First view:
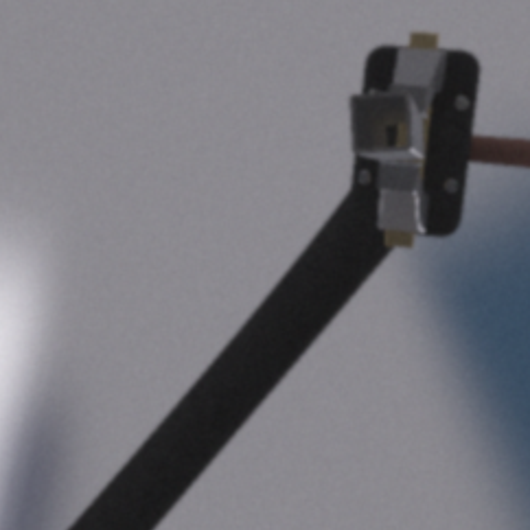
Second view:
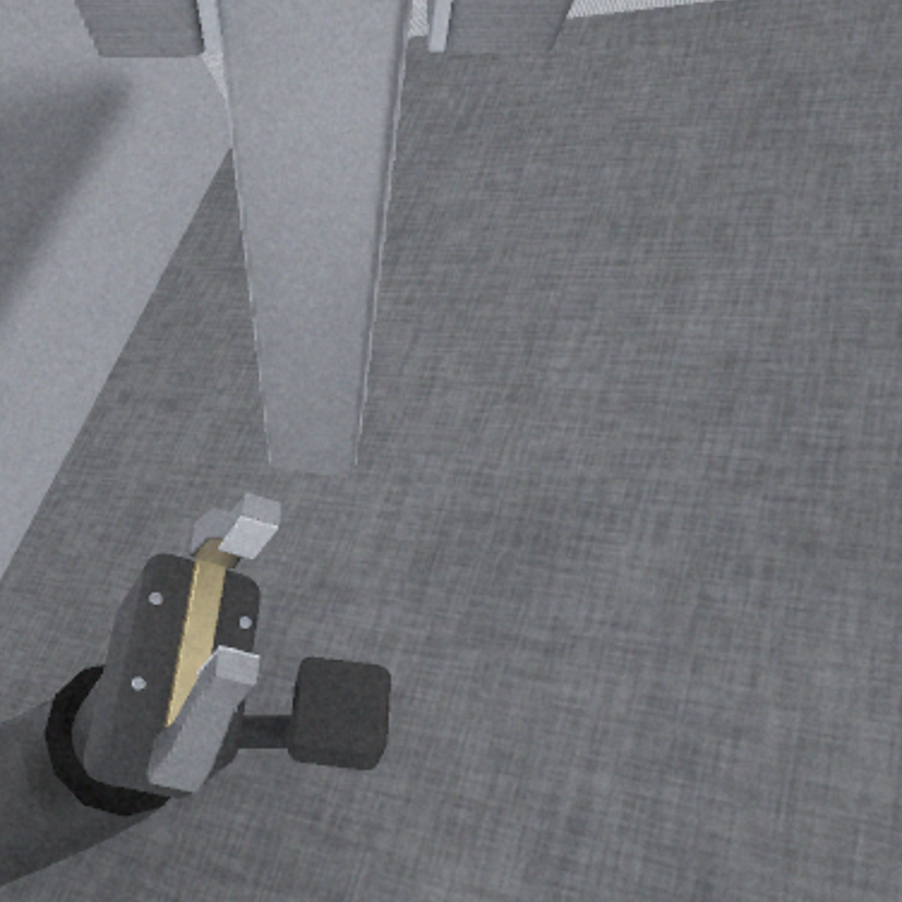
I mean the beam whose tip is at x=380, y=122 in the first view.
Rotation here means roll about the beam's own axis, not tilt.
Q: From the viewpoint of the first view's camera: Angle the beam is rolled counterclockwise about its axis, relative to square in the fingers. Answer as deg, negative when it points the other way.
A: 9
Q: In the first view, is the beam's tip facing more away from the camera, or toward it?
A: toward
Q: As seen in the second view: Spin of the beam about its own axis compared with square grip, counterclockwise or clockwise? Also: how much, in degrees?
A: clockwise, 9 degrees
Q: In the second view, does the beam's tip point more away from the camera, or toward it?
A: away
